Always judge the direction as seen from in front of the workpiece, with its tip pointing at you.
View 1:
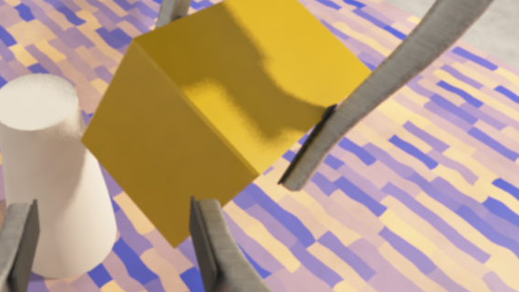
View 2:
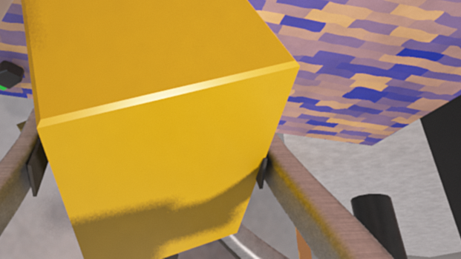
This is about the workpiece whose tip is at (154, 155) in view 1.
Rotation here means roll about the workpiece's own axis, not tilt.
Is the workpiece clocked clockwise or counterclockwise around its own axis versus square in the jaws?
clockwise

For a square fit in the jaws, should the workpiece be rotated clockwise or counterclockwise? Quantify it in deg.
16° counterclockwise
